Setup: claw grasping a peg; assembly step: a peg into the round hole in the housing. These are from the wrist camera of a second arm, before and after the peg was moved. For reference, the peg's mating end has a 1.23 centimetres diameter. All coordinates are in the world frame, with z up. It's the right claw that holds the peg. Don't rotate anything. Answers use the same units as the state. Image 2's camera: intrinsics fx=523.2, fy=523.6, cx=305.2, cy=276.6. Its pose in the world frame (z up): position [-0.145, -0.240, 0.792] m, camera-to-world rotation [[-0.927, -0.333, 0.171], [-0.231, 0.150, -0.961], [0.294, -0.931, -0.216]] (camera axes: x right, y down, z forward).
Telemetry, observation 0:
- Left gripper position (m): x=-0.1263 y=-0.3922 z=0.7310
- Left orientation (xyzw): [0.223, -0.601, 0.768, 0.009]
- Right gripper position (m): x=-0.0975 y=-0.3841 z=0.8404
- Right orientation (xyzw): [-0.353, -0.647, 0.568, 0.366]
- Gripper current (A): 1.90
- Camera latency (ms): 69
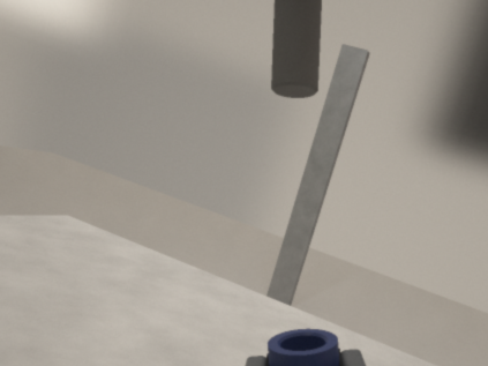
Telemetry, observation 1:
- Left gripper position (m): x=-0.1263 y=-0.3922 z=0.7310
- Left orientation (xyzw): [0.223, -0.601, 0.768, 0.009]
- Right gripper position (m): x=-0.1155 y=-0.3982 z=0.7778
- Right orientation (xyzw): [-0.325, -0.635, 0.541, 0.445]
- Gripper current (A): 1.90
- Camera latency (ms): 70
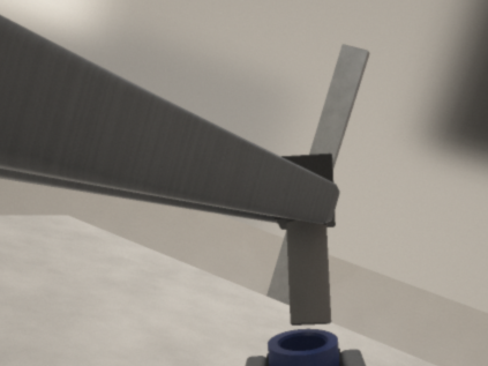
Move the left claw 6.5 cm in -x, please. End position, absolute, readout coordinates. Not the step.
x=-0.1913 y=-0.3922 z=0.7310
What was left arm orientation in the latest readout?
[0.223, -0.601, 0.768, 0.009]
